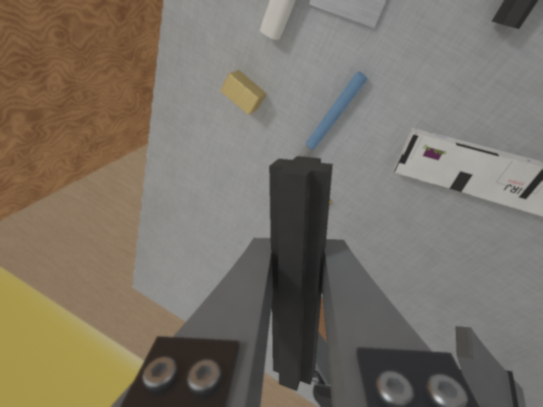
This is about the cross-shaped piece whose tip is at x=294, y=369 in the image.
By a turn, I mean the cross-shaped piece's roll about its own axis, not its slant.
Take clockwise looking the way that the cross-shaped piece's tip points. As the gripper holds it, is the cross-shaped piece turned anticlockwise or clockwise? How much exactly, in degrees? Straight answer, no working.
Clockwise, 17°

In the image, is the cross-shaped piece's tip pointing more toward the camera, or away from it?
Away

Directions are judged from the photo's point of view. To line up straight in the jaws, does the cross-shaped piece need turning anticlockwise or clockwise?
Anticlockwise
